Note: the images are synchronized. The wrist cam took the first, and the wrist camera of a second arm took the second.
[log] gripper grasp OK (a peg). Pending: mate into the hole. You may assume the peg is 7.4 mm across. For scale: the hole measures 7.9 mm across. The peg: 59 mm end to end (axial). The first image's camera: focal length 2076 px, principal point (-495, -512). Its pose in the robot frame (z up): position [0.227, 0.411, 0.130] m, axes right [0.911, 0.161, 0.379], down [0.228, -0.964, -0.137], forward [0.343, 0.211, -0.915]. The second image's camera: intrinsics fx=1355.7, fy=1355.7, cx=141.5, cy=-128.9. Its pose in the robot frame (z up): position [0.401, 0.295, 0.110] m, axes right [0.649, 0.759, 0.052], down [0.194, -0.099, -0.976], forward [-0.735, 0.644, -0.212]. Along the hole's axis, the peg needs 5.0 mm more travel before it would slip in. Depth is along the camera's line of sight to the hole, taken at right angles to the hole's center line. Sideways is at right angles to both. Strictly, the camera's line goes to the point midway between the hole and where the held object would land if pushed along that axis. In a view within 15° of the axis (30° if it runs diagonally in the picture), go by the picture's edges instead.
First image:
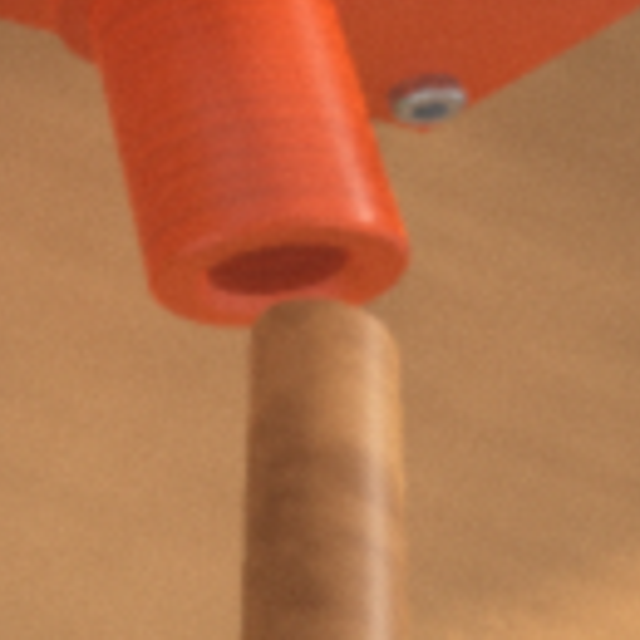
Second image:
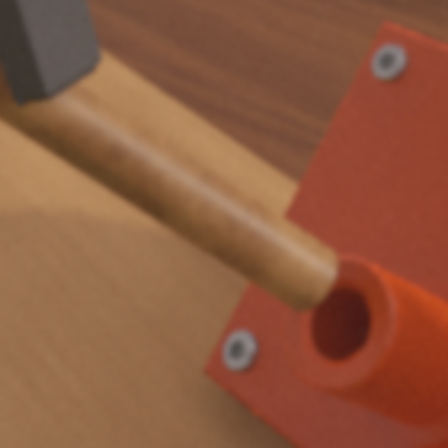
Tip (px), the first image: (323, 346)
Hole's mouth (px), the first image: (280, 279)
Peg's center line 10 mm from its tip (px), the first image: (323, 512)
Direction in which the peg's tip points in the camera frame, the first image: [0.32, -0.48, 0.81]
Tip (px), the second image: (313, 280)
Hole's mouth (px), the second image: (336, 321)
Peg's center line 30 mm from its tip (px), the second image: (86, 132)
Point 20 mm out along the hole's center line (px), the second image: (221, 269)
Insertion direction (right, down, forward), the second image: [0.65, 0.46, 0.60]
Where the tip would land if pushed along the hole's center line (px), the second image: (340, 293)
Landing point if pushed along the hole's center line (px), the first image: (297, 256)
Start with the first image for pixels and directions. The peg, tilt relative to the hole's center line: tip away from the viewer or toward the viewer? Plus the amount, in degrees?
Away, 21 degrees
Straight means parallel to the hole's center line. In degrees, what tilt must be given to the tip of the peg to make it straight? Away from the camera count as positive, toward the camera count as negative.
-21°
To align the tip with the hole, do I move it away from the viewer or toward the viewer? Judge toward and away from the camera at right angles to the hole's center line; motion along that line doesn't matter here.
Away
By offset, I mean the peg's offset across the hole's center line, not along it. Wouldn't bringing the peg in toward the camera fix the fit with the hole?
No
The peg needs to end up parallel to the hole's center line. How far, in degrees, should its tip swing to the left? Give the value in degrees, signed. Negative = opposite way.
12
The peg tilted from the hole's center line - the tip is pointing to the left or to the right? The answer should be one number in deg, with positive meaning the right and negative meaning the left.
12
